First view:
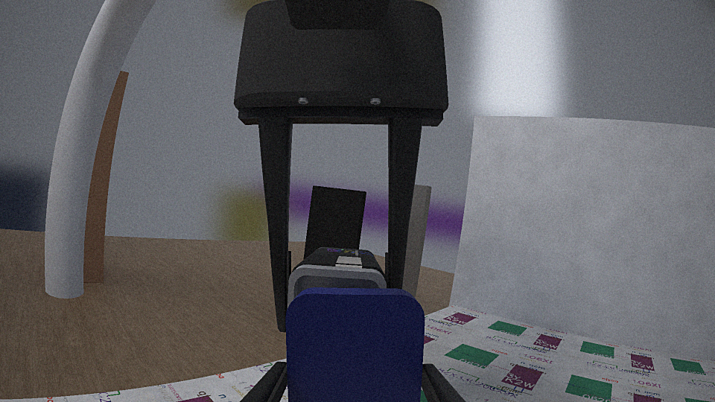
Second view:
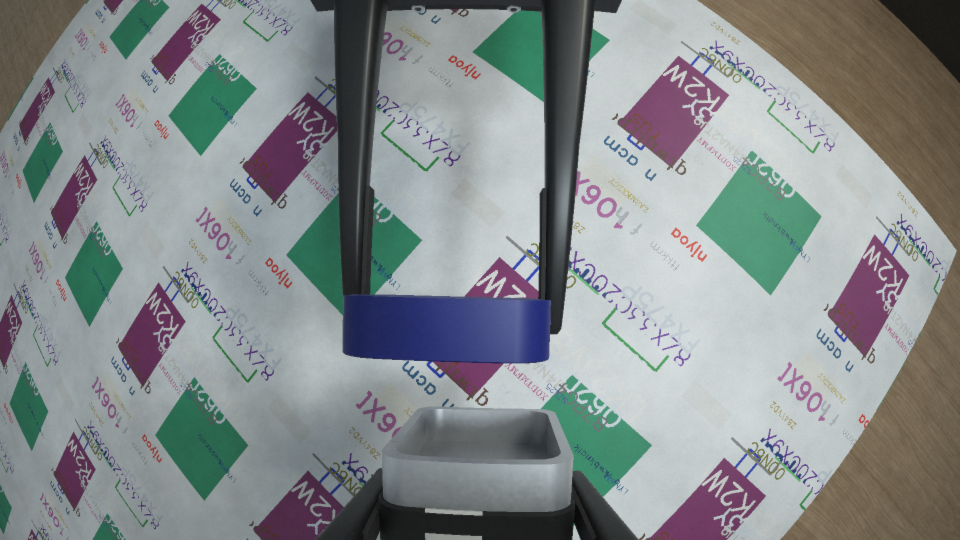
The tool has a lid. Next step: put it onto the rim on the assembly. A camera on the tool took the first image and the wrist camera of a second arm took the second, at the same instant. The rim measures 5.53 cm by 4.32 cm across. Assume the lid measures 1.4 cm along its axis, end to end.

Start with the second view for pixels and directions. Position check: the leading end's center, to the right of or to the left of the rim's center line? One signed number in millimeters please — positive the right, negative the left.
-8.7
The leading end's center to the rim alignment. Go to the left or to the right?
right
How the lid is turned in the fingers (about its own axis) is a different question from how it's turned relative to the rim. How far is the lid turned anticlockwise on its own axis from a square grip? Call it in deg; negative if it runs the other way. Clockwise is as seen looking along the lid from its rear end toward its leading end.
0
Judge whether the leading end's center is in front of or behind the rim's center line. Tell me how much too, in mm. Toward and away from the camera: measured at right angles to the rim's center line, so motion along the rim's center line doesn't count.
6.7 mm behind
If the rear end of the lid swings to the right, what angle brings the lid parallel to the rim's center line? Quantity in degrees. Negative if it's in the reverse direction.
0
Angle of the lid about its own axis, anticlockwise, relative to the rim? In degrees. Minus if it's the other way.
3
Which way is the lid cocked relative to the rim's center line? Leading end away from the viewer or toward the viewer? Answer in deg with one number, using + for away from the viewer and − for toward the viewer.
1
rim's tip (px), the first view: (334, 330)
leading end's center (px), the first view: (354, 362)
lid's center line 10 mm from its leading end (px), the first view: (354, 372)
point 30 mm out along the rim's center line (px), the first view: (330, 354)
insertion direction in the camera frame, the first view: [-0.01, 0.05, 1.00]
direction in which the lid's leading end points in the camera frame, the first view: [0.00, 0.08, 1.00]
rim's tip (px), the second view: (482, 430)
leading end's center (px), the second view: (451, 346)
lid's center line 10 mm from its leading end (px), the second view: (451, 310)
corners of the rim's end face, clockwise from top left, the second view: (420, 405), (553, 408), (577, 464), (375, 457)
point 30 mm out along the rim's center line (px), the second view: (483, 318)
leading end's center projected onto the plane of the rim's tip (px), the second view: (450, 423)
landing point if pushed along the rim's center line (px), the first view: (354, 344)
